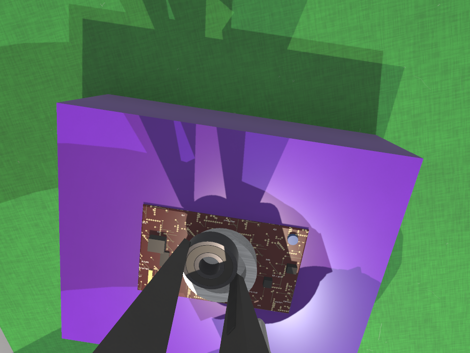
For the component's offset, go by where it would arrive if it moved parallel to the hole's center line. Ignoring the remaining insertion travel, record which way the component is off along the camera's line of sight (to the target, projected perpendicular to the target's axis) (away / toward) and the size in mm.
Toward, 10.6 mm

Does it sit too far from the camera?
No.

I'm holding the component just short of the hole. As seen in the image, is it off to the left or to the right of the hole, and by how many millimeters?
To the left, 6.1 mm
